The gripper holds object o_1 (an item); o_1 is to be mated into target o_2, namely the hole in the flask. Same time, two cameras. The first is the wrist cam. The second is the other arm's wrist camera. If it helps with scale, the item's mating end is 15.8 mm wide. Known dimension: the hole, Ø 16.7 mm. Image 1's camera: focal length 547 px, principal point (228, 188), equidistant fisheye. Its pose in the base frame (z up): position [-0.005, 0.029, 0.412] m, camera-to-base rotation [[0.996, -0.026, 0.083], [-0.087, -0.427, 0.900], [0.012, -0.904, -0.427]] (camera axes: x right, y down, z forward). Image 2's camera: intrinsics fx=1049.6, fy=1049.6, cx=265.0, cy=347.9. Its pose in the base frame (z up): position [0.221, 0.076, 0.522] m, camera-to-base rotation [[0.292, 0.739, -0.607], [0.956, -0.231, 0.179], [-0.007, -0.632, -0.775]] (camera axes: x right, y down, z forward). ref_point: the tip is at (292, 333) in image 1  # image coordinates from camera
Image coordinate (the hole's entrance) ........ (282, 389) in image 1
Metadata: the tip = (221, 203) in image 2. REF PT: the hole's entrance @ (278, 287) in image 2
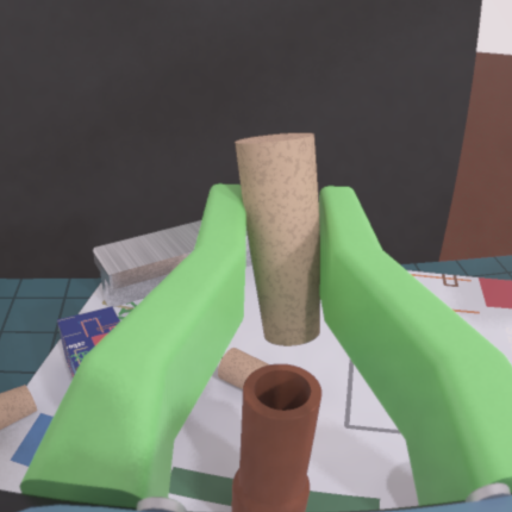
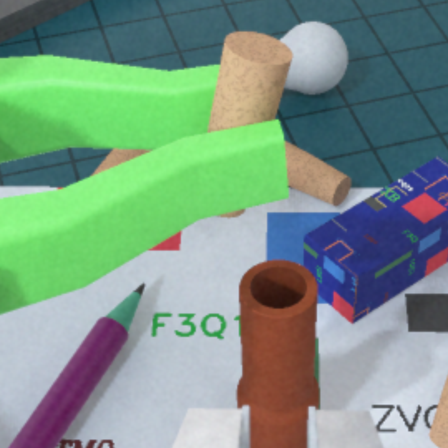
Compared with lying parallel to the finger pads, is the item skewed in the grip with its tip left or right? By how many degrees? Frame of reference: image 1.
7° right
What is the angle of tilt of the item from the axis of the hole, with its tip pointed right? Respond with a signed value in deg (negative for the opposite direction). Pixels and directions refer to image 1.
9
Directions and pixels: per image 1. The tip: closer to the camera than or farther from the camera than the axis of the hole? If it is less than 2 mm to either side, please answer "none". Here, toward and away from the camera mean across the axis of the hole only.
Closer
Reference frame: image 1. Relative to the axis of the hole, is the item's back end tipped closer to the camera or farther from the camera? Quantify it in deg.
14° farther
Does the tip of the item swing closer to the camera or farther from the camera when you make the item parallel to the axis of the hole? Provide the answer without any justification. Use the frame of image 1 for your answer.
Farther
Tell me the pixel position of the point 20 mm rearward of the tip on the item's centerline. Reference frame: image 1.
(285, 251)
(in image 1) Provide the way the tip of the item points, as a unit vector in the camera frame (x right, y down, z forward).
[0.11, 0.98, 0.17]
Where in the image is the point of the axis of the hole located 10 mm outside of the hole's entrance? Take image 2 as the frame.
(278, 263)
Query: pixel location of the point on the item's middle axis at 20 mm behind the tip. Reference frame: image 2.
(237, 138)
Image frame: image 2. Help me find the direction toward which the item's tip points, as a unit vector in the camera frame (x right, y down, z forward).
[-0.23, 0.74, 0.63]
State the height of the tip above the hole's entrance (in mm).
35.0
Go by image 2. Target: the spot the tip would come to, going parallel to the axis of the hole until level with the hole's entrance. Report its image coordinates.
(226, 291)
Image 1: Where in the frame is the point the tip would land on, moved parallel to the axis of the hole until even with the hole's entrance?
(281, 429)
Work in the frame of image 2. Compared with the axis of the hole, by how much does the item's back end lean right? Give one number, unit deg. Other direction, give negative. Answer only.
14
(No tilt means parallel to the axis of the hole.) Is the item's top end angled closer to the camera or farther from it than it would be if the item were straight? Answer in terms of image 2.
It's angled farther from the camera.
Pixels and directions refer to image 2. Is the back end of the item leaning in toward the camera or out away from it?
away
